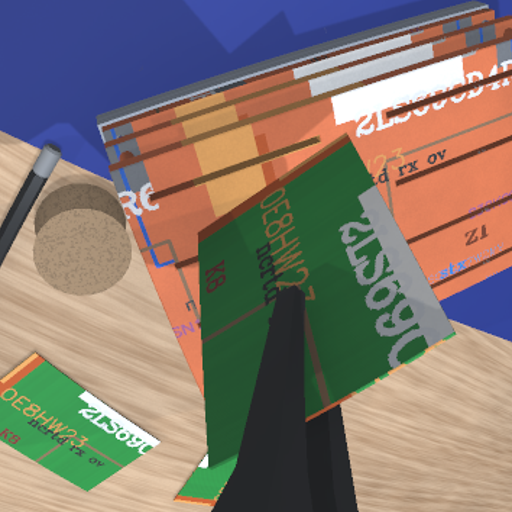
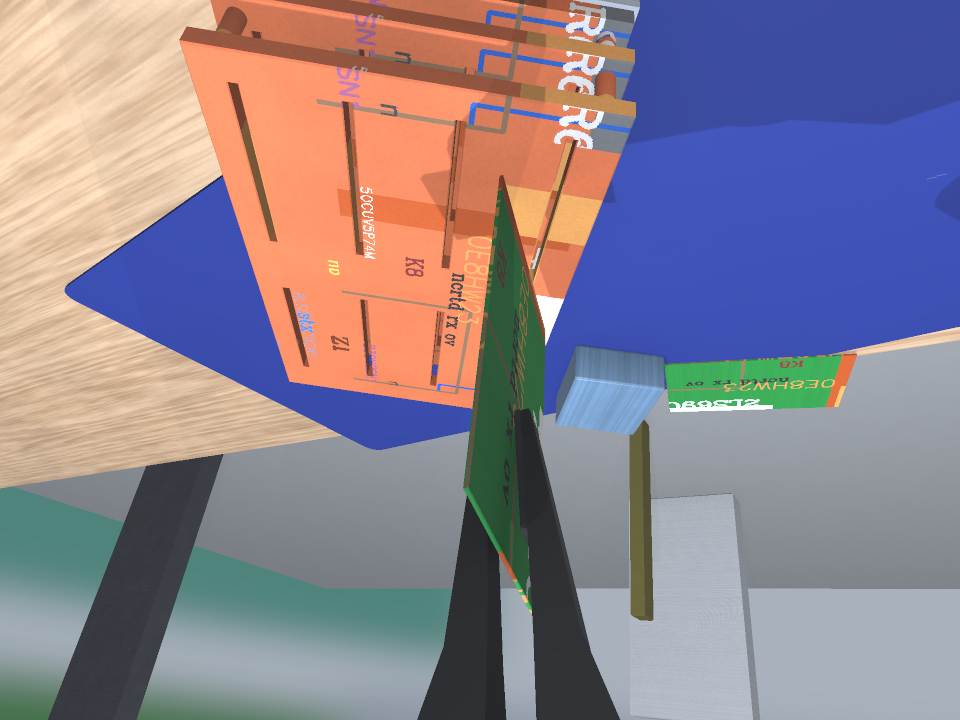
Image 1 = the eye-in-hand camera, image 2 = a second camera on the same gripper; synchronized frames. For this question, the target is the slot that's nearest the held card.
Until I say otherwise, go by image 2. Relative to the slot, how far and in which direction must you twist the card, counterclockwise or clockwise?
Twist it 22.7° clockwise.
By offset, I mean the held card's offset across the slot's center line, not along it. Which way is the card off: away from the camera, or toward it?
away
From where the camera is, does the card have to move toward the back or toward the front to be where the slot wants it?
front
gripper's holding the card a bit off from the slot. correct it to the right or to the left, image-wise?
to the right
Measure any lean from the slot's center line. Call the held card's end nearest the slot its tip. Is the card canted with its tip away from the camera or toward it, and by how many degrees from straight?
Tip away from the camera, 11.8°
